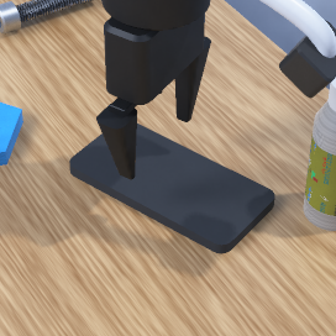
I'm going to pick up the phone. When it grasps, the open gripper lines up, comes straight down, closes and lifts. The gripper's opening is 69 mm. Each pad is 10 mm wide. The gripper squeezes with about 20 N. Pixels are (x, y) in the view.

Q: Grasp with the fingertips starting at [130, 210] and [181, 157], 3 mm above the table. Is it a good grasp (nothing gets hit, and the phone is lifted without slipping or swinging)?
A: No.
